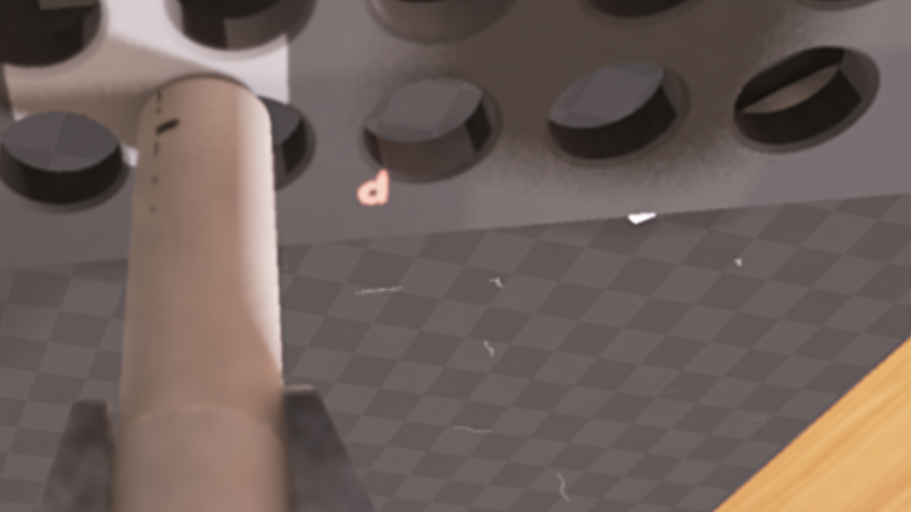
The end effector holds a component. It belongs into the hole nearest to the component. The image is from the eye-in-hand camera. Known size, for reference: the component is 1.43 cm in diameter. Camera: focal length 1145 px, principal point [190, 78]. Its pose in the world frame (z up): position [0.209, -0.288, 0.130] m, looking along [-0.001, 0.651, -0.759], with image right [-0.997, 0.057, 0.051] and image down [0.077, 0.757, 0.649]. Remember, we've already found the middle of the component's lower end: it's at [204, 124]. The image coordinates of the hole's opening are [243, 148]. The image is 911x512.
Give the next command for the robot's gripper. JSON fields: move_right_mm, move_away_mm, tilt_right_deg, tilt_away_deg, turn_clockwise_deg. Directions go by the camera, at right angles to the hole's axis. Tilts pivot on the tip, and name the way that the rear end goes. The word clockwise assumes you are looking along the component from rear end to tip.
{"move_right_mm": 4.1, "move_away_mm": 5.0, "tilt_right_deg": 4, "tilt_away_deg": -2, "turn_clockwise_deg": 0}
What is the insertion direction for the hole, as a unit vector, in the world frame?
[0.00, 0.00, -1.00]
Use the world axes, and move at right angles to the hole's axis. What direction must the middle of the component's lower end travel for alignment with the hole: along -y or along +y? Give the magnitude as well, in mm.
5 mm +y
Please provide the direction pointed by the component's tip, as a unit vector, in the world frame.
[-0.07, -0.03, -1.00]
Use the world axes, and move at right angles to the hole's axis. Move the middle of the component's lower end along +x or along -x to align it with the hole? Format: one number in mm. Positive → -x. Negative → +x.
4
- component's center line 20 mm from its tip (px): [202, 269]
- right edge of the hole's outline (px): [309, 141]
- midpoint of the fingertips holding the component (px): [196, 418]
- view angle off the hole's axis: 44°
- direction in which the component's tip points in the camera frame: [0.02, -0.68, 0.74]
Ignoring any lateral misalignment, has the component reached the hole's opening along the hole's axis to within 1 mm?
yes
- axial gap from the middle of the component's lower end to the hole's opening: 1 mm
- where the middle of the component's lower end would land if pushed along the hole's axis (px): [203, 120]
